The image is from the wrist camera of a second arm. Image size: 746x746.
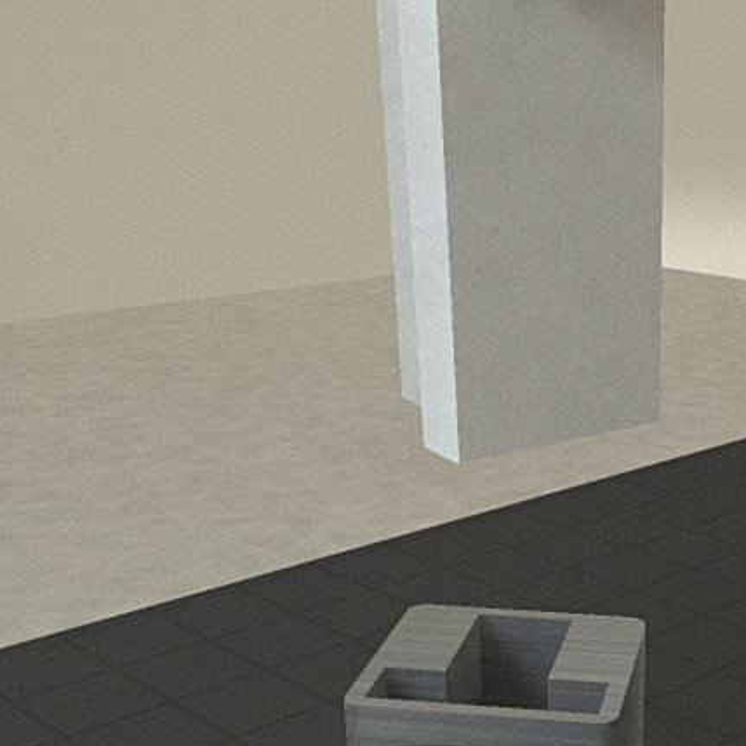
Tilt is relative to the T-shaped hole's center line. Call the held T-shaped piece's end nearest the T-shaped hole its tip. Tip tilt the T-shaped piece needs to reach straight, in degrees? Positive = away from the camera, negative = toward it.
-2°
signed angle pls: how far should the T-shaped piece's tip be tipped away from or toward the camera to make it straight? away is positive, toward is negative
-2°
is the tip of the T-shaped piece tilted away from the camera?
yes
